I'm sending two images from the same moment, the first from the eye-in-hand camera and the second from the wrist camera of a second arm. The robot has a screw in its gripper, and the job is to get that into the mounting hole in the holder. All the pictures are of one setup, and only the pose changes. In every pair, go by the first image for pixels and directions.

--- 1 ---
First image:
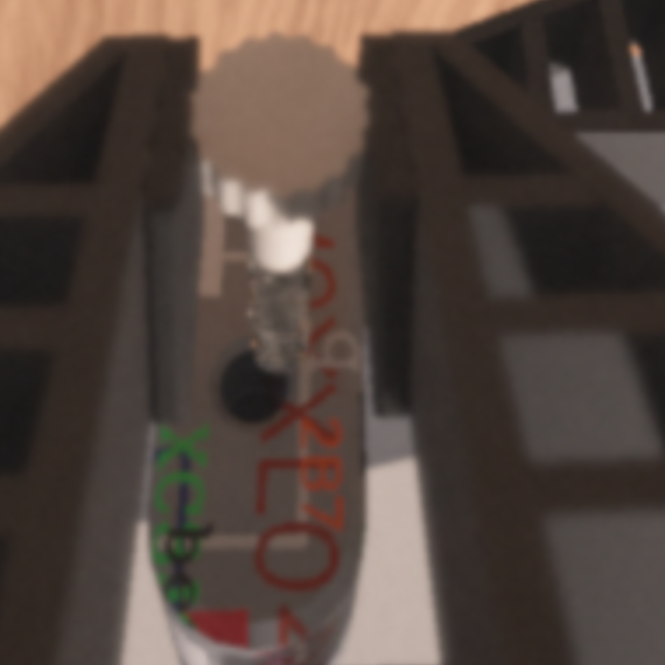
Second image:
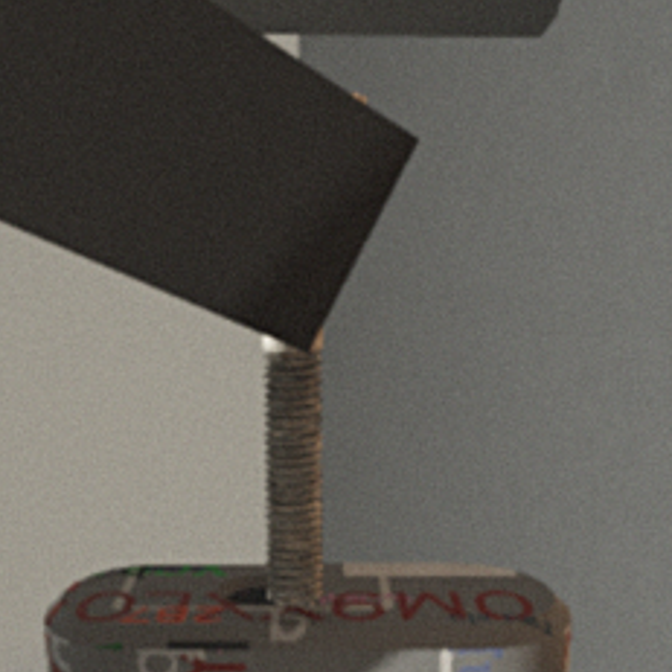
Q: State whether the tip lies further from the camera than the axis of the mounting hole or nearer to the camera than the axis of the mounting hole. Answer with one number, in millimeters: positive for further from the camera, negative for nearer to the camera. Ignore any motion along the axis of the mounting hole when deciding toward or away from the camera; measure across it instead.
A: 2.3

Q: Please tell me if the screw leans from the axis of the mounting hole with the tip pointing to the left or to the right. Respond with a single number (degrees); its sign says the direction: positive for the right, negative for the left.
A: 0

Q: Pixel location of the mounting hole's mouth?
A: (254, 382)

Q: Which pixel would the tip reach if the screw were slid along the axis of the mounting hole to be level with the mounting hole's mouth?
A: (280, 345)

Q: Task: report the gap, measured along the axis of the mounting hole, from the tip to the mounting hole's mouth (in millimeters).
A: 0.1 mm

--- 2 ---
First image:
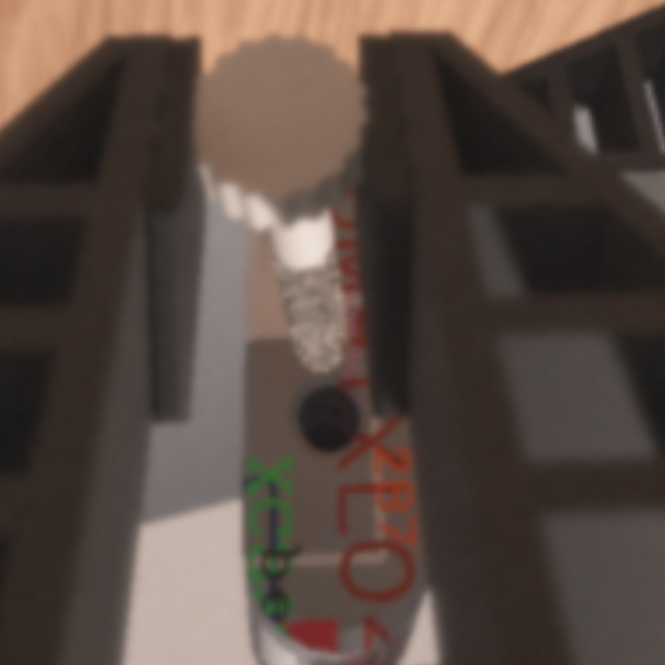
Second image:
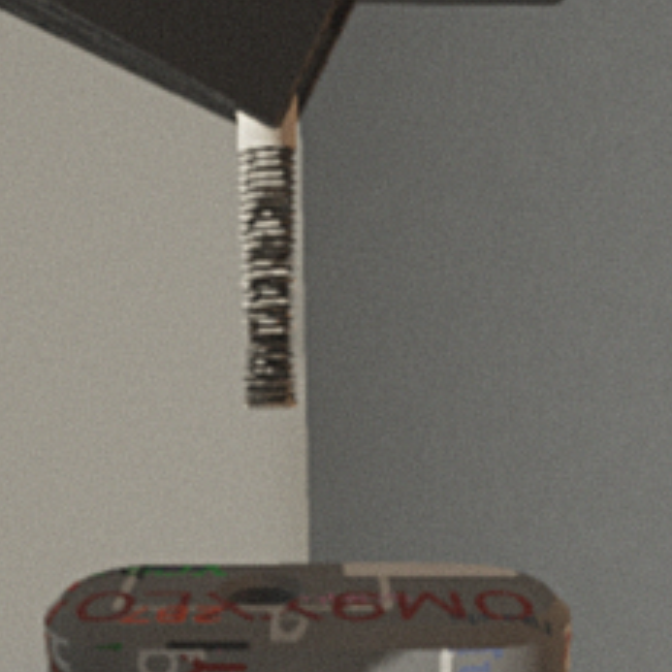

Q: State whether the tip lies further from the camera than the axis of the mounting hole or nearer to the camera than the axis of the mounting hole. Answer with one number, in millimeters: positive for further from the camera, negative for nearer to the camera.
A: 0.7

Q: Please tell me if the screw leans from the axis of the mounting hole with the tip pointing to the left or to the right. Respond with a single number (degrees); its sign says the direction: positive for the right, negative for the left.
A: 5

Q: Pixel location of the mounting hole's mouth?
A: (329, 415)

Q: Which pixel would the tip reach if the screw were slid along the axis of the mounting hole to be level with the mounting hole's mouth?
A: (317, 404)

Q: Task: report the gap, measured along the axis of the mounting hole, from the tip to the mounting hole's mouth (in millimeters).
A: 13.0 mm

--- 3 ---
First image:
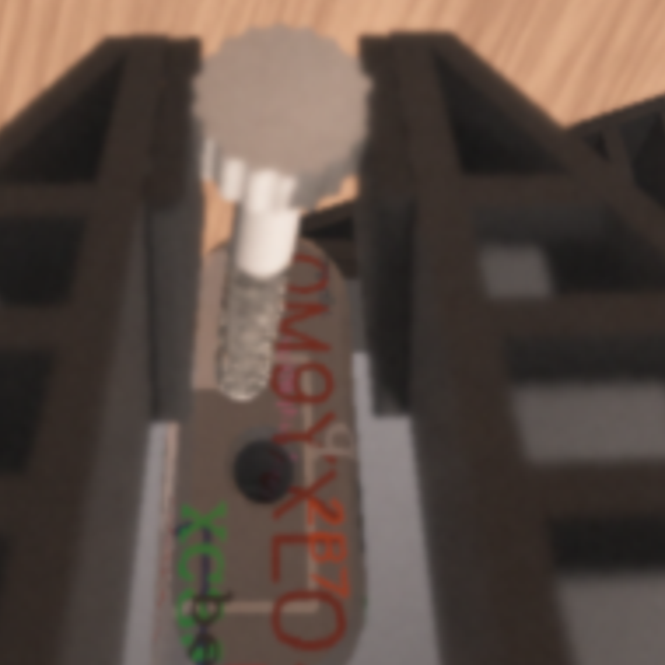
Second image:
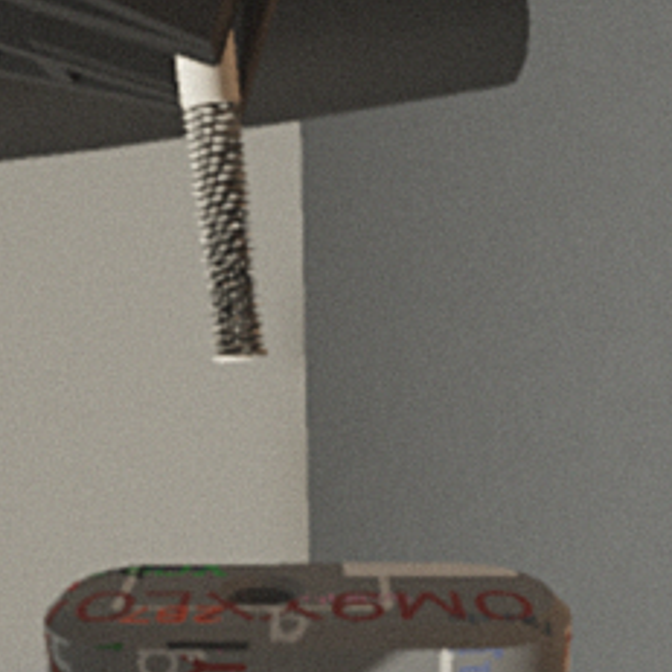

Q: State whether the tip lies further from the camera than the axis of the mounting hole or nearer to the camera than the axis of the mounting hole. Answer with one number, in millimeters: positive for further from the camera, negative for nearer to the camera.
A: -2.1

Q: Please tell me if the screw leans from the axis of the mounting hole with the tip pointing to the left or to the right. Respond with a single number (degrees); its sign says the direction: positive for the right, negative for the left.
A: 1

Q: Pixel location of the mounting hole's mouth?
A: (264, 466)

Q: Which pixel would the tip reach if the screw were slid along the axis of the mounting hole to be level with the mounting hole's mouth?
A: (218, 484)

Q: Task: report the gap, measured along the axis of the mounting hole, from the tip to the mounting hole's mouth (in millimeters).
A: 16.0 mm

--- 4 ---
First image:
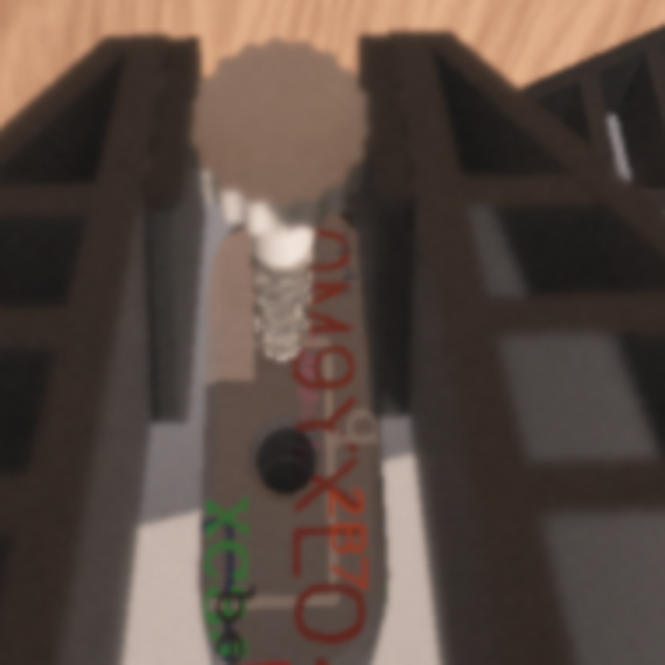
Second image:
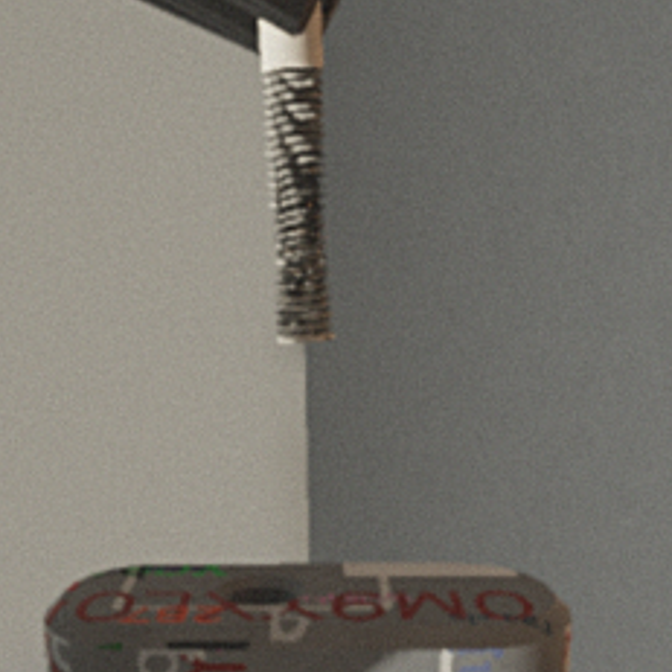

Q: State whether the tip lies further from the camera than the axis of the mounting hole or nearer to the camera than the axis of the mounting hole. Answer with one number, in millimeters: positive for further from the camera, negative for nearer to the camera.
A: 3.2

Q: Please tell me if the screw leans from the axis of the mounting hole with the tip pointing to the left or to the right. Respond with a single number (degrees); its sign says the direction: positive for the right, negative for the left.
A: 0

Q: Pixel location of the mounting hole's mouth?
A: (286, 457)

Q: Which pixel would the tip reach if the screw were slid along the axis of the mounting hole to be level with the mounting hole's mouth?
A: (282, 413)

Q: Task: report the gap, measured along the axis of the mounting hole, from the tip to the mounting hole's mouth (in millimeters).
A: 17.6 mm
